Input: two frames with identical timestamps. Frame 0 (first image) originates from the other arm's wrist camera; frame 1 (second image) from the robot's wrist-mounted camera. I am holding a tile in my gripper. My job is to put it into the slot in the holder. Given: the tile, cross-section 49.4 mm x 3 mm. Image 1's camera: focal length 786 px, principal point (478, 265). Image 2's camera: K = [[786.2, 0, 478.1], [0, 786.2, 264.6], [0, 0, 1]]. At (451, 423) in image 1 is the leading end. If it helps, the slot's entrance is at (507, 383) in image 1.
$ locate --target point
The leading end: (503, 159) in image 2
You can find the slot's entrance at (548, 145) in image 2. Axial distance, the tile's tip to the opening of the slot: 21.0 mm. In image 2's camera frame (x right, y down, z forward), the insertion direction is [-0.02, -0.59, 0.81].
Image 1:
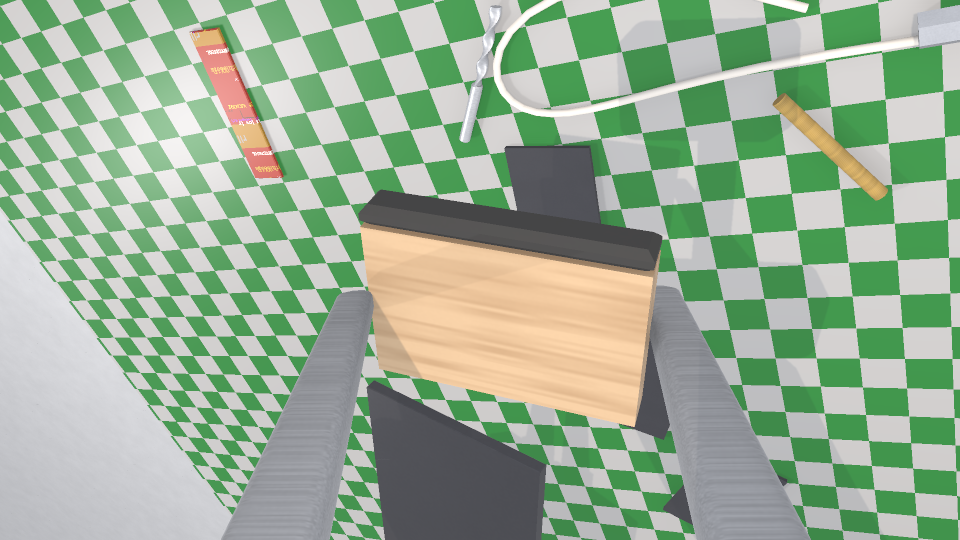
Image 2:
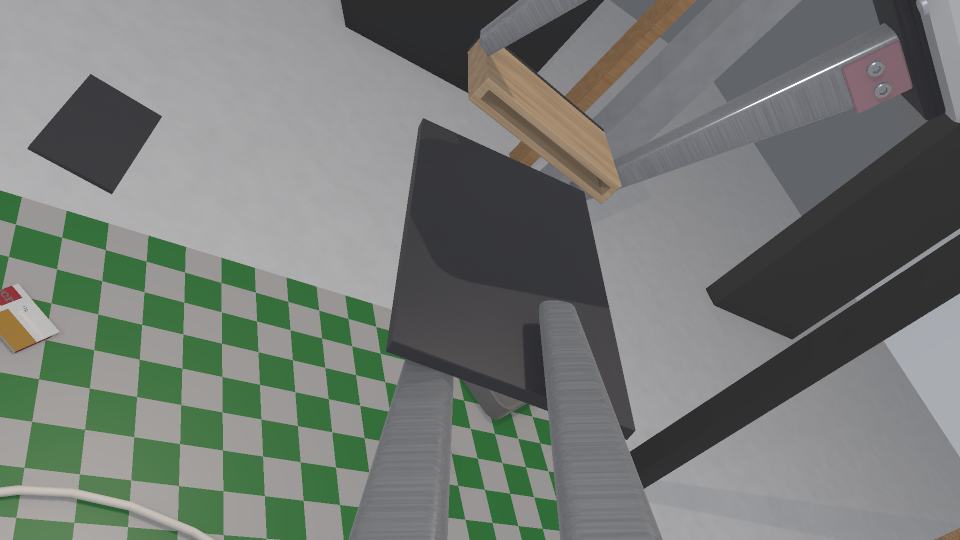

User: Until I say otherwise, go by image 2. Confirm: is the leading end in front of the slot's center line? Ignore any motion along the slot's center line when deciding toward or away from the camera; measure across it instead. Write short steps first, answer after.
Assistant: Image 2: leading end at (503, 159), slot at (548, 145)
Image 1: leading end at (451, 423), slot at (507, 383)
Let g be the gap along the axis, d the offset away from image 2's camera, and s the offset to the right in image 2
s ≈ -13.1 mm
In image 2 it looks 1.5 mm out along the axis: 0.47 g + 0.88 d + 0.05 s = 1.5
In image 1 it looks 9.1 mm out along the axis: 0.72 g - 0.26 d + 0.64 s = 9.1
Solving: g = 21.1 mm, d = -8.8 mm
Answer: yes
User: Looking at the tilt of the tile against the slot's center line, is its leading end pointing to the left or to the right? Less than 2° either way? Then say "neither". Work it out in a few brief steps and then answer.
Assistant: Leading end at (503, 159)
50 mm back along its center line: (509, 266)
If it were straight, that would be at (513, 269)
The difference has a component of 3.3 px to the left
At about 4.53 px/mm, that's 3.3 / 4.53 = 0.7 mm
Its back end leans asin(0.7 / 50) = 1° that way, so its leading end points to the right
Answer: neither
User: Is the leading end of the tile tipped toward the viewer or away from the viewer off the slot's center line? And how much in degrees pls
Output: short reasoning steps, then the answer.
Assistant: Leading end at (503, 159)
50 mm back along its center line: (509, 266)
If it were straight, that would be at (513, 269)
The difference has a component of 3.4 px toward the viewer
At about 3.64 px/mm, that's 3.4 / 3.64 = 0.9 mm
Its back end leans asin(0.9 / 50) = 1° that way, so its leading end points away from the viewer
Answer: 1° away
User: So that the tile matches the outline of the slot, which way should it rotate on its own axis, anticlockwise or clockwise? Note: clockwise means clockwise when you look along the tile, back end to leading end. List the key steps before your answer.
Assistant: Across its leading end, its midline runs from (420, 122) to (581, 195)
Matched to the slot, that would run from (432, 104) to (568, 210)
So it's rolled about 14° anticlockwise
Answer: clockwise
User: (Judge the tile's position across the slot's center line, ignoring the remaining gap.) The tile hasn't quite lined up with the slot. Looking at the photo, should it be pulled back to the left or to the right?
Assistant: It should be pulled back to the right.
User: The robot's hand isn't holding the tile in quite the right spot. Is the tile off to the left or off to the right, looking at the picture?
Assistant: It's off to the left.
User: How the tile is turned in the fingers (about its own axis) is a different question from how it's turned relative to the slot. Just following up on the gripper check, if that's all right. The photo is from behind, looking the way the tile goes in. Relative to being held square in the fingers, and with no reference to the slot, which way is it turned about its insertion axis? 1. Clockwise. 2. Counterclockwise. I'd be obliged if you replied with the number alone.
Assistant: 1
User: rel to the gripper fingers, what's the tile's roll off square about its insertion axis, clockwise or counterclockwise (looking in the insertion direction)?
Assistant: clockwise
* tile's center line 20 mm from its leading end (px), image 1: (453, 478)
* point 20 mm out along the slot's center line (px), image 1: (507, 448)
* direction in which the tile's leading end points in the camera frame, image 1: [0.00, -0.81, -0.58]
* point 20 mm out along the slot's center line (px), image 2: (554, 178)
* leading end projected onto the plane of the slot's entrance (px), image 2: (500, 125)
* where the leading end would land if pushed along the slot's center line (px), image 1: (447, 356)
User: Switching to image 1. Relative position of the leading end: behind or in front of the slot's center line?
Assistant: behind
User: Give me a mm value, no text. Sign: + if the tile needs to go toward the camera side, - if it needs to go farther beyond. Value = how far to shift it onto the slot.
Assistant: 9.4
